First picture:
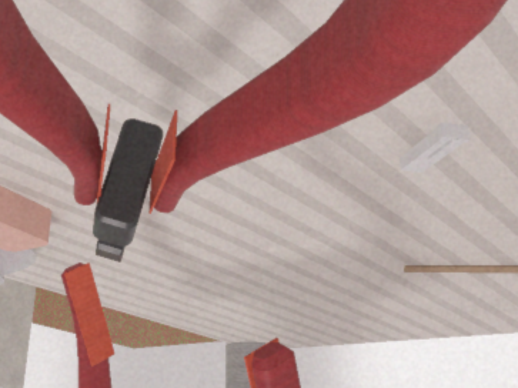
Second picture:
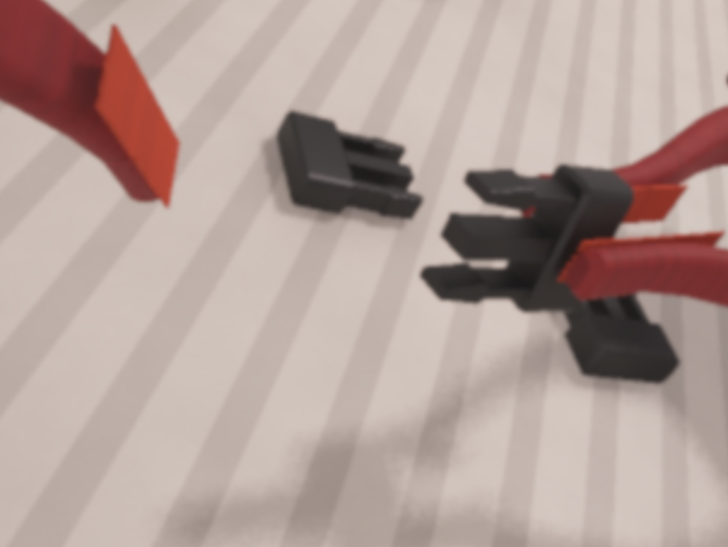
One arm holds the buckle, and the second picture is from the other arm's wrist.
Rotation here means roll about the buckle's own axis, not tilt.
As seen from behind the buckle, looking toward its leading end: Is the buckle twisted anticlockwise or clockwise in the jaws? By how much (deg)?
Clockwise, 12 degrees

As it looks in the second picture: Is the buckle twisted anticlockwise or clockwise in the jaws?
Anticlockwise

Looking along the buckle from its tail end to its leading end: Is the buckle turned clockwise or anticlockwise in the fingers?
Clockwise
